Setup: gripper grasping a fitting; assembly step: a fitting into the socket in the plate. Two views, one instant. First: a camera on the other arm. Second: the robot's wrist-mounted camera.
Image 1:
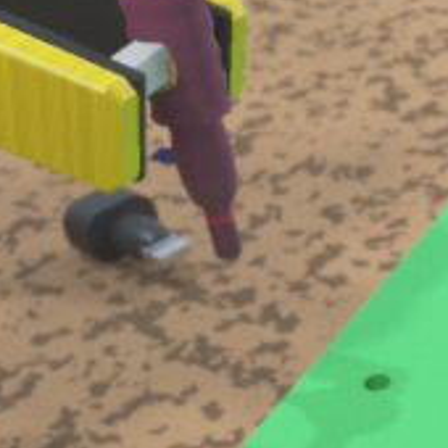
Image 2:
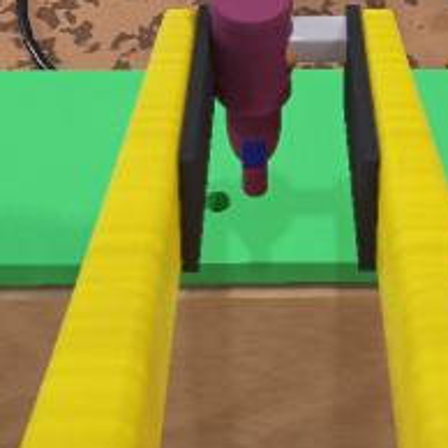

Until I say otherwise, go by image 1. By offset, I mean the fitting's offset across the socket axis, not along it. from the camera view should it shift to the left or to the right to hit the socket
to the right
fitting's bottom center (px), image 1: (229, 253)
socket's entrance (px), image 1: (377, 382)
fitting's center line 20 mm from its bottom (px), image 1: (197, 130)
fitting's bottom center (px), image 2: (255, 187)
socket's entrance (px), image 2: (217, 201)
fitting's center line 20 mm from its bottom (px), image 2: (253, 101)
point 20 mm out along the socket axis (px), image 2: (213, 129)
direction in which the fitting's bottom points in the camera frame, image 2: [-0.02, 0.75, 0.66]
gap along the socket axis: 26.2 mm
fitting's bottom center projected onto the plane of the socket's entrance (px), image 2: (256, 283)
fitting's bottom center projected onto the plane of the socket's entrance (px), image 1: (264, 390)
